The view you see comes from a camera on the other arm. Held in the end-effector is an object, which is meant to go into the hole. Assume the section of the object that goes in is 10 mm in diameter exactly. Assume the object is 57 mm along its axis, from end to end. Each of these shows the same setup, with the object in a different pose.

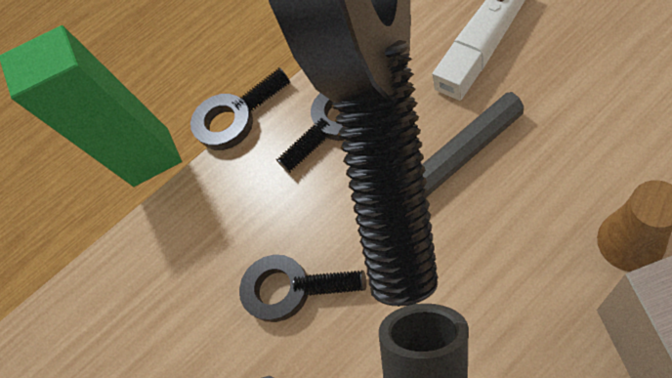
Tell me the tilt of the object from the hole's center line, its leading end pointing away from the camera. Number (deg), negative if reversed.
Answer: 0
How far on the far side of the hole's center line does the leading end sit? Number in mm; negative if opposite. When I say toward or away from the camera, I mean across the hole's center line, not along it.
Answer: -1
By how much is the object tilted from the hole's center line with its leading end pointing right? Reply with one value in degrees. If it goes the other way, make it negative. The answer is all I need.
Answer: +5
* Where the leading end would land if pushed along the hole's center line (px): (408, 333)

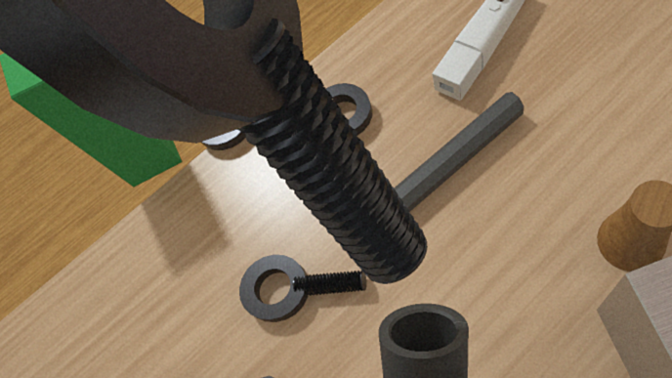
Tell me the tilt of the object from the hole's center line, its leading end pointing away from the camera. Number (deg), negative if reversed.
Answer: +19
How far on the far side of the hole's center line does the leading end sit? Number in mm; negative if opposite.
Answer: -1
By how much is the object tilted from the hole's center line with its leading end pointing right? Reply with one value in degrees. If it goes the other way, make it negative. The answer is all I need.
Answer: +24
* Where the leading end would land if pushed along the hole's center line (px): (402, 333)

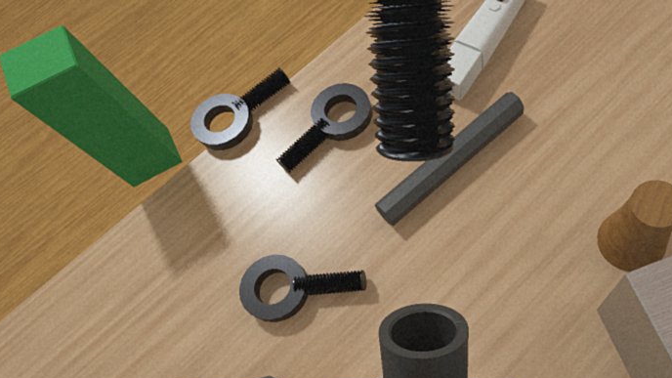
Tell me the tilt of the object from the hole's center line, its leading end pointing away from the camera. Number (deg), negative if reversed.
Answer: 0
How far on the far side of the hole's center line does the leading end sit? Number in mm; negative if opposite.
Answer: 0
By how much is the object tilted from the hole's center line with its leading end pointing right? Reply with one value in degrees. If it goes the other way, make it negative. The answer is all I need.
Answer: 0
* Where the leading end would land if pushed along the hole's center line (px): (423, 328)

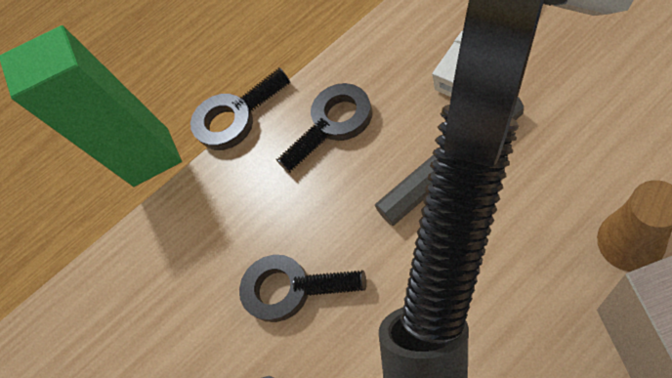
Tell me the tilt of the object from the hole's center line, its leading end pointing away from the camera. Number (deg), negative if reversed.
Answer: -1
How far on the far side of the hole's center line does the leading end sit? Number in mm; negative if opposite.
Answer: -1
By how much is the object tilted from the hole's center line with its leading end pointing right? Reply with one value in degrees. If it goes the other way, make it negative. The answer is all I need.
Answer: -12
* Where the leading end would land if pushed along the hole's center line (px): (432, 330)

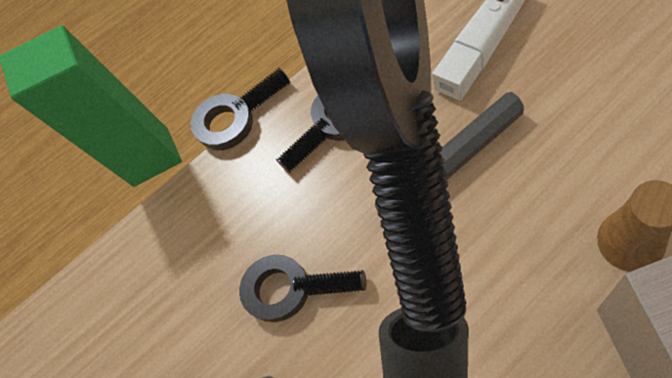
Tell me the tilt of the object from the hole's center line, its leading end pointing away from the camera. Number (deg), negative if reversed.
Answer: +1
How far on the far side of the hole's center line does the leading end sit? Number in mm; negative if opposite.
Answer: 0
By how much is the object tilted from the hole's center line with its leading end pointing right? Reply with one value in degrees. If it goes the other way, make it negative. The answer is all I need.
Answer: +8
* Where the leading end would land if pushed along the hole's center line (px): (436, 327)

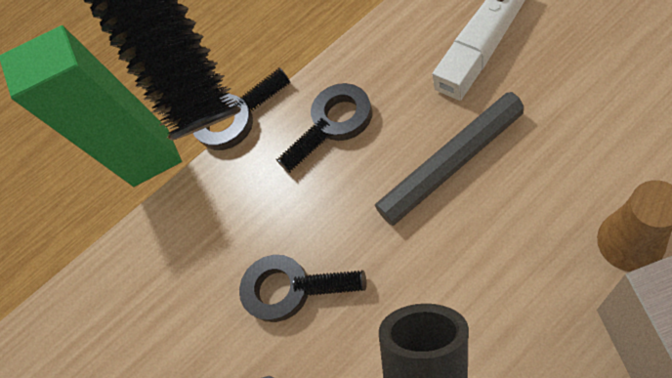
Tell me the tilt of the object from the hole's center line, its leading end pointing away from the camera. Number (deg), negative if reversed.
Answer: -11
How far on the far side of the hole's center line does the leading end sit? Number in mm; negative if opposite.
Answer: +10
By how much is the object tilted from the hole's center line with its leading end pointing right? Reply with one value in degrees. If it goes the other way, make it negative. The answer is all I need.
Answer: +18
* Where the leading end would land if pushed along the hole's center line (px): (258, 319)

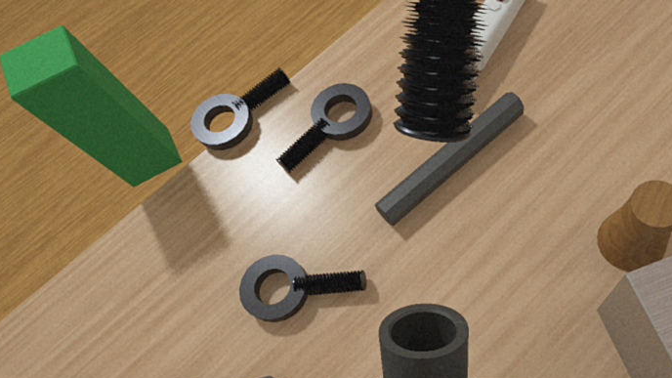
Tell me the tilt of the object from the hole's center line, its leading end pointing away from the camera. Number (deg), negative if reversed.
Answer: -1
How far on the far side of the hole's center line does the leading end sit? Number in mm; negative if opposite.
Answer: +1
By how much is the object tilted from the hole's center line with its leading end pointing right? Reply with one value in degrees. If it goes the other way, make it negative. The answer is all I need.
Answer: -8
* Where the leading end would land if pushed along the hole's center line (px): (437, 324)

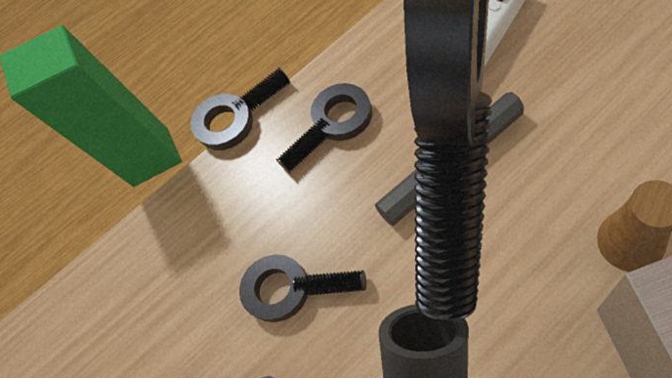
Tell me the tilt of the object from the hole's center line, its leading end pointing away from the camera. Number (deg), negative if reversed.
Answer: +1
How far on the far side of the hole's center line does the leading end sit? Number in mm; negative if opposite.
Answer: +3
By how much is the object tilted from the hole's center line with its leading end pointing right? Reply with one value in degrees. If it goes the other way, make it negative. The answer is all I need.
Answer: -2
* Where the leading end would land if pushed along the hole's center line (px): (446, 315)
